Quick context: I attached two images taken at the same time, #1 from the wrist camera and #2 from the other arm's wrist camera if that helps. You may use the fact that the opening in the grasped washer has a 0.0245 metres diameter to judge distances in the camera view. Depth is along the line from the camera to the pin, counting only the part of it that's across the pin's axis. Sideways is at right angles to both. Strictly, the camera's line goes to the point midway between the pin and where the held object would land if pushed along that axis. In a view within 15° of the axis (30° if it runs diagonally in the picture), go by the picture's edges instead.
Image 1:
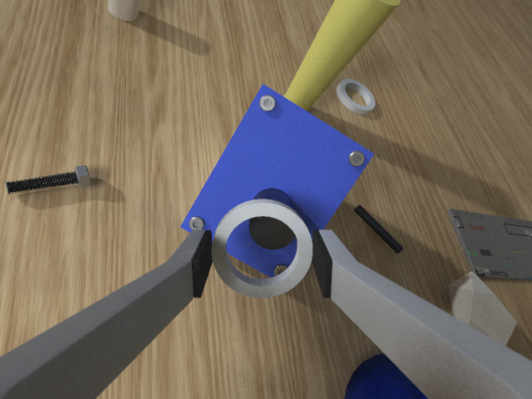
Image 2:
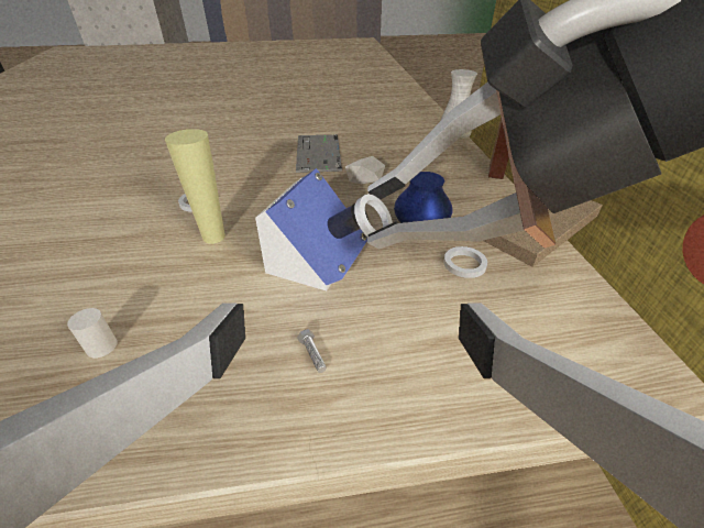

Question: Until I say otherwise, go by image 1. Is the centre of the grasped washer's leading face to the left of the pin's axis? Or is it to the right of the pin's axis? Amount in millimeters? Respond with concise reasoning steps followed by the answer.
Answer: Leading end at (261, 246), pin at (273, 226)
Gap along the axis ≈ 6.6 mm
Pushed straight on, it lands at (261, 239)
Its miss has a component of 12.2 px to the left
Scale that way ≈ 2.76 px/mm
Offset = 12.2 / 2.76 = 4.4 mm
So: left, 4.4 mm

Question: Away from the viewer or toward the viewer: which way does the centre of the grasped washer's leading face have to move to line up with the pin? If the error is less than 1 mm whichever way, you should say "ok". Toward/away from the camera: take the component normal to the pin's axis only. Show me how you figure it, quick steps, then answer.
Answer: Image 1: leading end at (261, 246), pin at (273, 226)
Image 2: leading end at (371, 219), pin at (359, 215)
Let g be the gap along the axis, d the offset away from image 1's camera, and s the offset to the right in image 1
s ≈ -4.4 mm
In image 1 it looks 6.3 mm out along the axis: 0.32 g + 0.95 d + 0.05 s = 6.3
In image 2 it looks 5.8 mm out along the axis: 0.81 g + 0.44 d + 0.38 s = 5.8
Solving: g = 6.7 mm, d = 4.6 mm
So: toward

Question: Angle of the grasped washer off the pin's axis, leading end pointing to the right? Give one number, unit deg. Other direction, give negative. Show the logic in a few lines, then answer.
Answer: Leading end at (261, 246)
10 mm back along its center line: (262, 257)
If it were straight, that would be at (261, 257)
The difference has a component of 1.1 px to the right
At about 3.14 px/mm, that's 1.1 / 3.14 = 0.4 mm
Its tail end leans asin(0.4 / 10) = 2° that way, so its leading end points to the left
So: -2
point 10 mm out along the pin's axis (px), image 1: (274, 236)
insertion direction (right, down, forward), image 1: [0.00, -0.23, 0.97]
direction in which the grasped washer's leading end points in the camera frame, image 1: [-0.03, -0.22, 0.98]
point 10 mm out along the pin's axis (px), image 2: (370, 209)
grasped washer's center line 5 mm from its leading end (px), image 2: (376, 216)
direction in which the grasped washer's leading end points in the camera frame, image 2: [-0.70, 0.33, 0.63]
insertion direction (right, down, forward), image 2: [-0.71, 0.30, 0.64]
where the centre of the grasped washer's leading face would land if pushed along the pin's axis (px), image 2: (364, 223)
